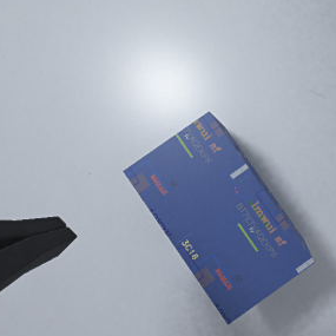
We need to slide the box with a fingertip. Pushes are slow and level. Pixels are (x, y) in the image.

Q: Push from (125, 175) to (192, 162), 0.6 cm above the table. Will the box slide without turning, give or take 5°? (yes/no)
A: no
